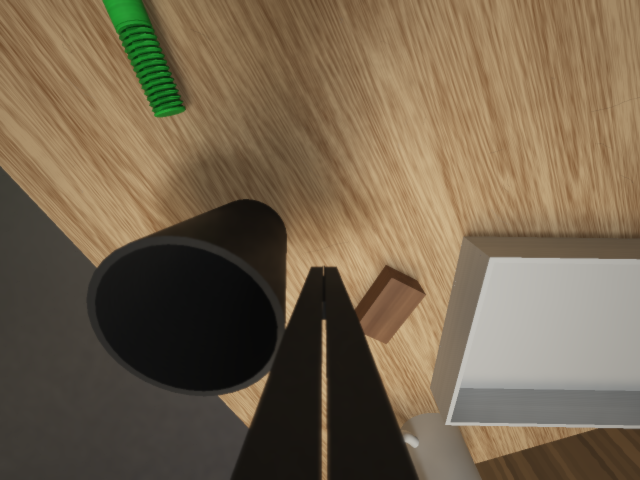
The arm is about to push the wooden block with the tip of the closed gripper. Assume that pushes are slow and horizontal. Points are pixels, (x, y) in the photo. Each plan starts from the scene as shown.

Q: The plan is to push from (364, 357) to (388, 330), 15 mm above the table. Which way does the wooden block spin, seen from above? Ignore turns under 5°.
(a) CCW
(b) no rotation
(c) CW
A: a

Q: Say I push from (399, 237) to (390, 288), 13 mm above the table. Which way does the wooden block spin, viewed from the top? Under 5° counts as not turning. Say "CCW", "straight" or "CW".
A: straight
